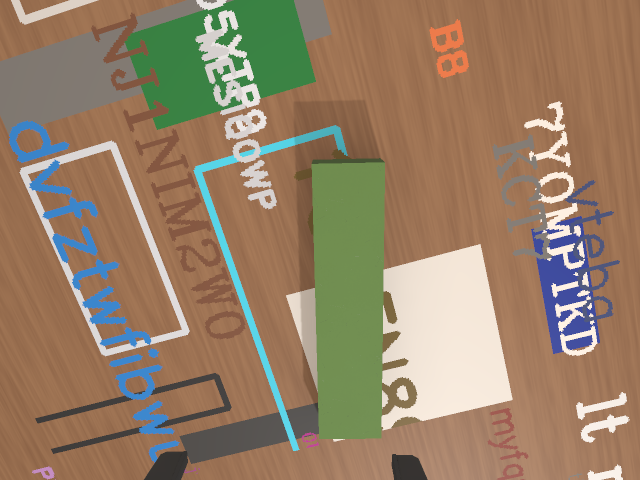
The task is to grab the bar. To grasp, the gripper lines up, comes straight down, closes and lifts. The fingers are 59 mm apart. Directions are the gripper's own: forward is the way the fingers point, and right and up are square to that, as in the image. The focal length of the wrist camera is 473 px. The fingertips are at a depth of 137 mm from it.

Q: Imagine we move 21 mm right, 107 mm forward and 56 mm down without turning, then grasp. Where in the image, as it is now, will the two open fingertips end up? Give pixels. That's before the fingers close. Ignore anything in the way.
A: (290, 405) and (400, 407)

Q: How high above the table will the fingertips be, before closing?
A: 10 mm

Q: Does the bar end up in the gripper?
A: Yes
